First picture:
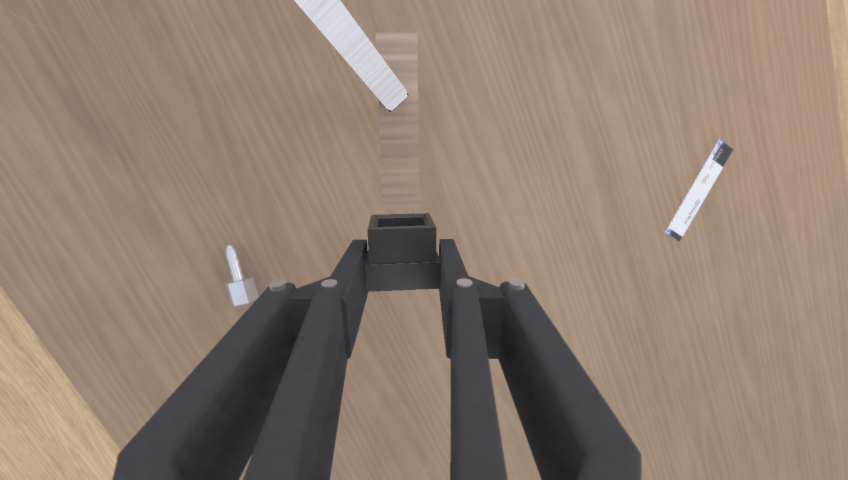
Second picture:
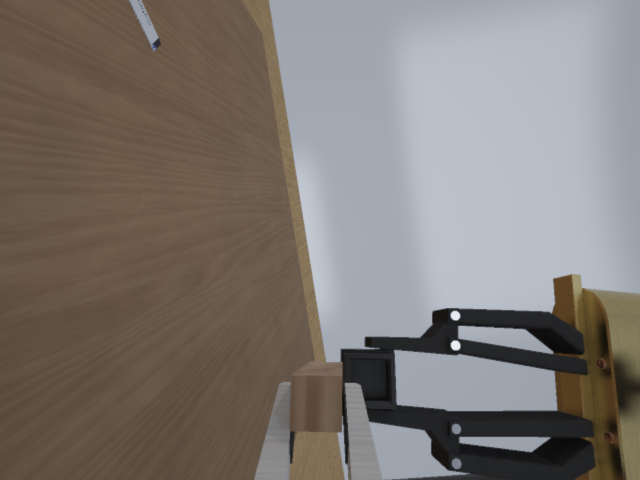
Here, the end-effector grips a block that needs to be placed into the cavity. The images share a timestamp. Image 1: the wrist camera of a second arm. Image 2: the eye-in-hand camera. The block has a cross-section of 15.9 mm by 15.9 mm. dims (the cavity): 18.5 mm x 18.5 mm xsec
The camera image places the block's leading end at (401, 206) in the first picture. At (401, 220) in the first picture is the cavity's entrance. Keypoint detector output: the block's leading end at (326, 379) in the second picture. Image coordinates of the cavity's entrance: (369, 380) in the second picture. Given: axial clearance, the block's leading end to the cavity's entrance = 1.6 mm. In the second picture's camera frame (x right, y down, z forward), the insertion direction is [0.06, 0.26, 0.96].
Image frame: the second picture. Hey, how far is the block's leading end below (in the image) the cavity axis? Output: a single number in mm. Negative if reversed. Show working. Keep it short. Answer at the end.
Leading end at (326, 379), cavity at (369, 380)
Gap along the axis ≈ 1.6 mm
Pushed straight in, it lands at (326, 378)
Its miss has a component of 1.6 px up in the image
Scale that way ≈ 2.19 px/mm
Offset = 1.6 / 2.19 = 0.7 mm
=> -0.7
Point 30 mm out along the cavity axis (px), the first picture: (399, 141)
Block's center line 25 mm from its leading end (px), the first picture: (399, 149)
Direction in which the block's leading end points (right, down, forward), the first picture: [0.02, 0.96, 0.28]
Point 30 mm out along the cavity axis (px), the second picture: (374, 389)
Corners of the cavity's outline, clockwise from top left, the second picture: (350, 360), (388, 360), (389, 401), (350, 400)
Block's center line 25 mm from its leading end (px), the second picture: (323, 385)
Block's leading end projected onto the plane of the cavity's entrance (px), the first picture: (401, 210)
